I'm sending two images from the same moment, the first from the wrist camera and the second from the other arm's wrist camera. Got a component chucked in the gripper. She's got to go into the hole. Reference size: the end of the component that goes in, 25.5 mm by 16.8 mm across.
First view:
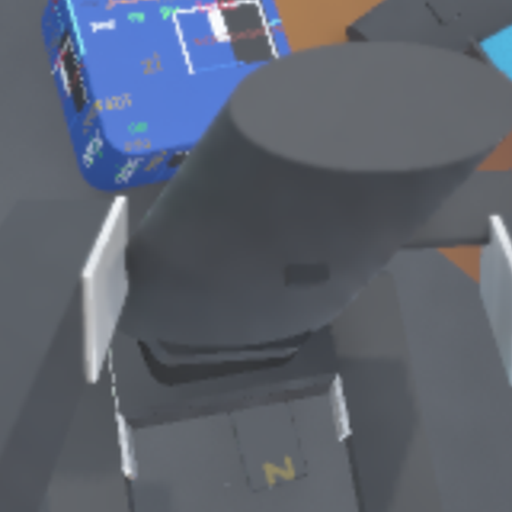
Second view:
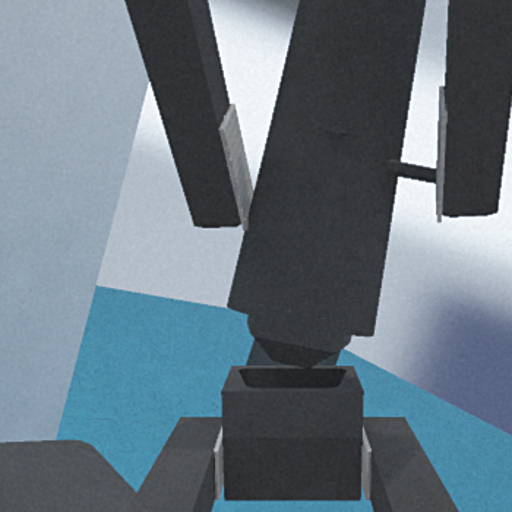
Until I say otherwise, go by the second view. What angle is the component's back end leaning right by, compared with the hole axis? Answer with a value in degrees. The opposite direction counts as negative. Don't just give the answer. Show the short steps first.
Tip at (291, 361)
50 mm back along its center line: (335, 138)
If it were straight, that would be at (291, 134)
The difference has a component of 43.9 px right
At about 4.68 px/mm, that's 43.9 / 4.68 = 9.4 mm
Its back end leans asin(9.4 / 50) = 11° that way, so its tip points left
=> +11

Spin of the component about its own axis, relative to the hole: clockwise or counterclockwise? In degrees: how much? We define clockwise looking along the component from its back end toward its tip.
clockwise, 4 degrees
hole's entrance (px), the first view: (216, 312)
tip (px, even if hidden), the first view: (214, 306)
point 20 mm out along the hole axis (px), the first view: (213, 283)
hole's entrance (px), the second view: (292, 377)
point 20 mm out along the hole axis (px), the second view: (292, 292)
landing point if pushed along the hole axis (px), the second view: (291, 377)
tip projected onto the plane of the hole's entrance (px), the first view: (215, 311)
